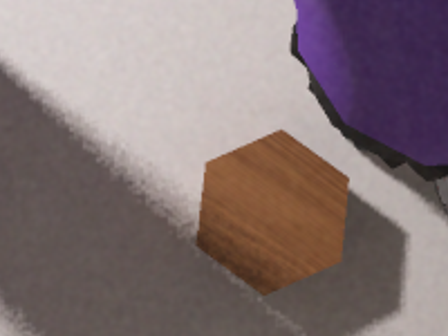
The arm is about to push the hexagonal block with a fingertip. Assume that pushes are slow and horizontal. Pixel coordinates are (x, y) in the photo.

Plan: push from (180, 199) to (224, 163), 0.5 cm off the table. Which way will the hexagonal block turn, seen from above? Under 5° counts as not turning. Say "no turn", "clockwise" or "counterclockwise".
clockwise
